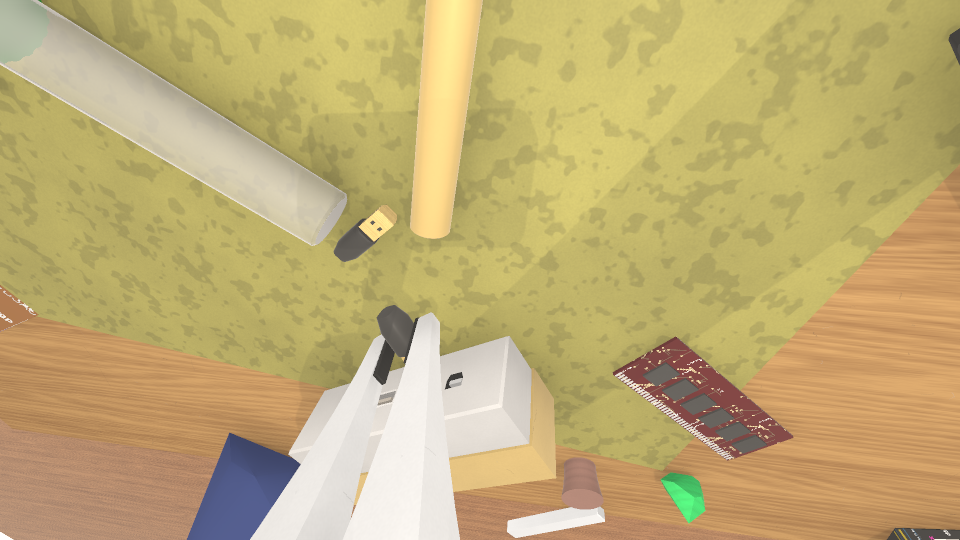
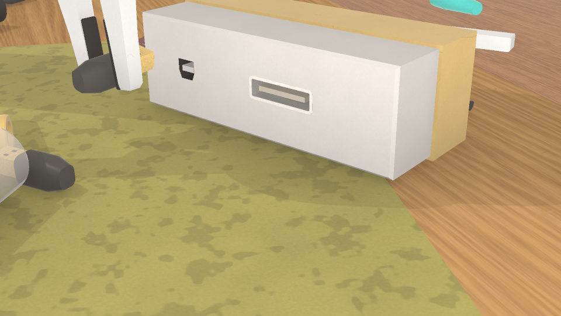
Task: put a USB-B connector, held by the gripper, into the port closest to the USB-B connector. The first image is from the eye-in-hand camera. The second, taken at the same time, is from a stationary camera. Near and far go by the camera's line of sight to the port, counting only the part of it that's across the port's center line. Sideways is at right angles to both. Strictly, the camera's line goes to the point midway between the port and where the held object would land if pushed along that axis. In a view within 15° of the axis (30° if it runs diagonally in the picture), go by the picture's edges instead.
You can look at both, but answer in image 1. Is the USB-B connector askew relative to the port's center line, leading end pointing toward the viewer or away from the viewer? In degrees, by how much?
Toward, 1 degree

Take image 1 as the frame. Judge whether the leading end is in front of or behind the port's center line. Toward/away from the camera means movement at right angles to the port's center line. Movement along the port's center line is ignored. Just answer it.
In front

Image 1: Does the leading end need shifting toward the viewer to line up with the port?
No

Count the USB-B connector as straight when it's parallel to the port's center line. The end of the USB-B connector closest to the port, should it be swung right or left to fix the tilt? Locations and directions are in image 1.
It should be swung right.

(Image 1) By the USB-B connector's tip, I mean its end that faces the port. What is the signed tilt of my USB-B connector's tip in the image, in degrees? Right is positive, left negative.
-4°

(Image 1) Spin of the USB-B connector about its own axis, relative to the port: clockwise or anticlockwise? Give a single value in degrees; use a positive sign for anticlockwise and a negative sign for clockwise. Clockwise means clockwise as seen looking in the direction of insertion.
-8

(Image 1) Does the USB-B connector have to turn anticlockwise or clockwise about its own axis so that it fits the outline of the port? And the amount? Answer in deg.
Anticlockwise, 8 degrees
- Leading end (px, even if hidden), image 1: (426, 368)
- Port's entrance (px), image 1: (454, 380)
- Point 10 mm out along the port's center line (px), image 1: (442, 365)
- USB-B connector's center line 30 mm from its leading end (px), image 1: (386, 312)
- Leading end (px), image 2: (147, 57)
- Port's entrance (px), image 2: (186, 69)
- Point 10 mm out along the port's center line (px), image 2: (167, 75)
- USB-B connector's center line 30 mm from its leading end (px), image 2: (78, 81)
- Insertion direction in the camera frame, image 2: [0.64, -0.32, 0.70]
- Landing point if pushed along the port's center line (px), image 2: (185, 46)
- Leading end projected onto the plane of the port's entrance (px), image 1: (450, 397)

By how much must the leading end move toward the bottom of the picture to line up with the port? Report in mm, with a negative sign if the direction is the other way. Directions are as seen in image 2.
9

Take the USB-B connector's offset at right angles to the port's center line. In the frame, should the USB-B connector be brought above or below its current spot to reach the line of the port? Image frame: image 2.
Below
